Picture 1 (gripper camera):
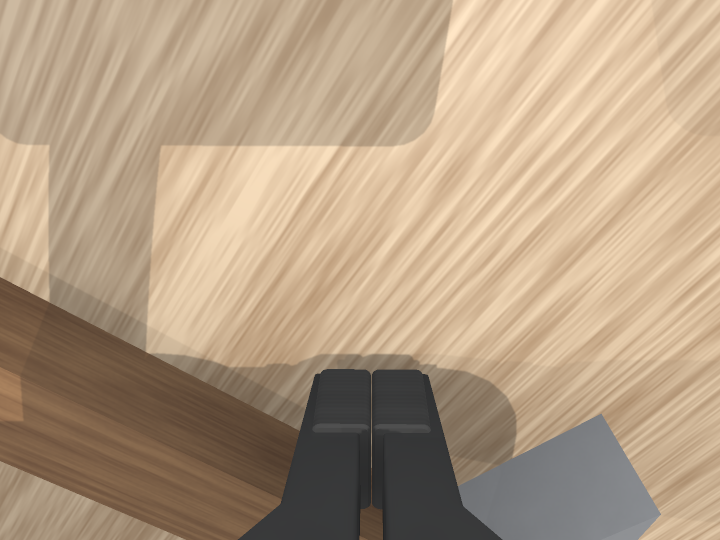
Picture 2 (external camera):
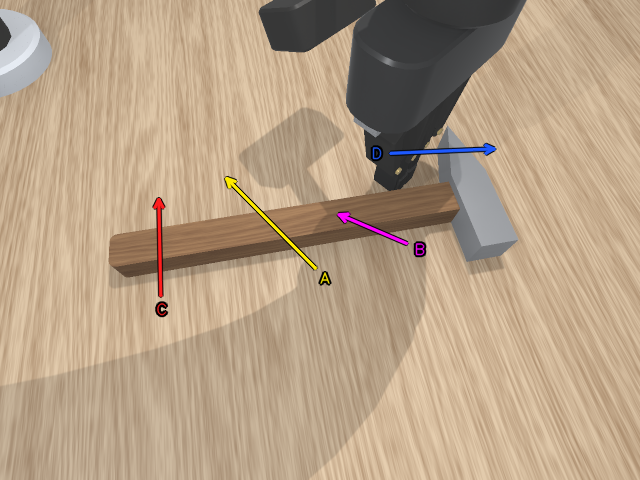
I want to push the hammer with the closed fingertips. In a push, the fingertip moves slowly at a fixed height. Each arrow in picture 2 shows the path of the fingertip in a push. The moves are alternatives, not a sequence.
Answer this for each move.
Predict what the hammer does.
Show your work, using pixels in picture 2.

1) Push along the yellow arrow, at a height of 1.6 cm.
Center of mass: (446, 204)
Path: (315, 268) to (226, 178)
Looking along the push, its line passes 10.1 cm left of the center of mass.
Pushing on the left turns it clockwise.
Answer: It slides, and turns clockwise by about 25° (seen from above).

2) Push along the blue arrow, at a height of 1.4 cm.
Center of mass: (446, 204)
Path: (390, 153) to (493, 148)
Looking along the push, its line passes 4.5 cm left of the center of mass.
Pushing on the left turns it clockwise.
Answer: It slides, and turns clockwise by about 40° (seen from above).
